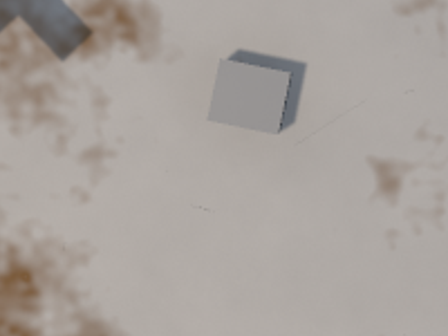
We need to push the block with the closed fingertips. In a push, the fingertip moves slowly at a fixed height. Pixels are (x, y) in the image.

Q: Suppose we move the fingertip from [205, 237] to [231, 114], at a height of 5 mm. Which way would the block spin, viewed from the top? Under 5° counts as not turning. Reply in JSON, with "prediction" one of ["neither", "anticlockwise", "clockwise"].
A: {"prediction": "clockwise"}
